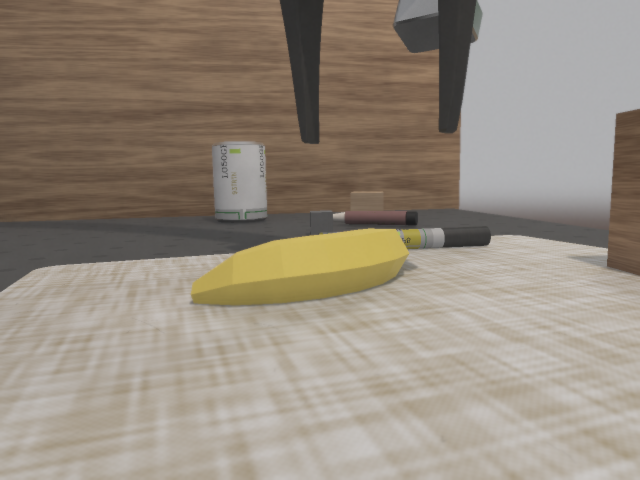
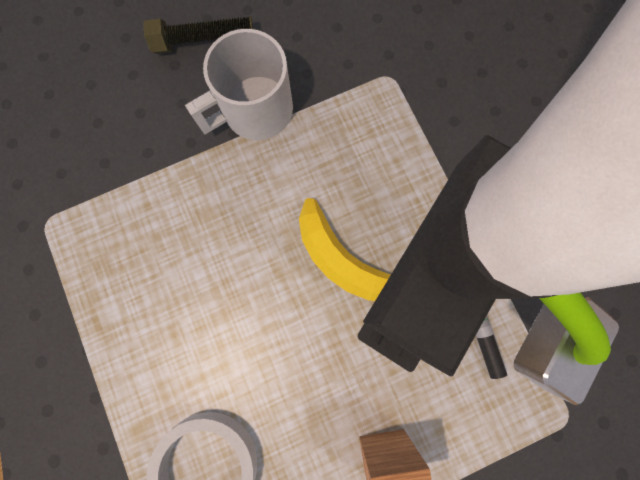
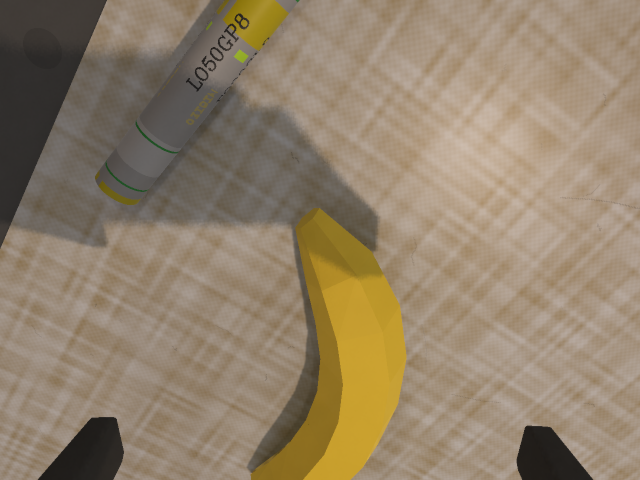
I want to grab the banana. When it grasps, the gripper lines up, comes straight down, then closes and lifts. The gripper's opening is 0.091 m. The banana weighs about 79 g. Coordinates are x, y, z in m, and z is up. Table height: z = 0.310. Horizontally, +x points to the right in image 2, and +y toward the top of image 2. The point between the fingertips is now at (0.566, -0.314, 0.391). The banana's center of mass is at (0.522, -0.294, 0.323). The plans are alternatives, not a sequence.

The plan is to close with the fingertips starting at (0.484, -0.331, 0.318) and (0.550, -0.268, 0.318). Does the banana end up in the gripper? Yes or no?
Yes

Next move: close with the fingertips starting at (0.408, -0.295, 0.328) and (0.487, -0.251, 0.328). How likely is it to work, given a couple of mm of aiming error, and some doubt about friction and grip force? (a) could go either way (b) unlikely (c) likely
b

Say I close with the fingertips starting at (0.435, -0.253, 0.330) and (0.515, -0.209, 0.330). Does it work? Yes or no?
No

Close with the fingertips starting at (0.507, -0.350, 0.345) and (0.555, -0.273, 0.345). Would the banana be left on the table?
Yes.

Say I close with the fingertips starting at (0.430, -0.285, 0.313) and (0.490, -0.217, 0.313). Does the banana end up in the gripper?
No

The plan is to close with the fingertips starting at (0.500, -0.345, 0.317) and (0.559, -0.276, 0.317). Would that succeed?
Yes.

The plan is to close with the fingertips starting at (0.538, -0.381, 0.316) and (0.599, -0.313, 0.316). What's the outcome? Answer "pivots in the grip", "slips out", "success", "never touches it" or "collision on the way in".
slips out

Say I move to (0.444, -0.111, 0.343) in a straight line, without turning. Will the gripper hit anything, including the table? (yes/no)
yes

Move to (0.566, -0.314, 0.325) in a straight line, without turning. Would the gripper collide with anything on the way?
No

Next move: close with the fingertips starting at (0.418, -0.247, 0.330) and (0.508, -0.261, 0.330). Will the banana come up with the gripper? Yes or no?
No

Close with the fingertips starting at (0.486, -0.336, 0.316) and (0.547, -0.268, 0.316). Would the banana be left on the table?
No.

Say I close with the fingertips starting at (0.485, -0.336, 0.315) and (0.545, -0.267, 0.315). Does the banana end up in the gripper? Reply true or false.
true
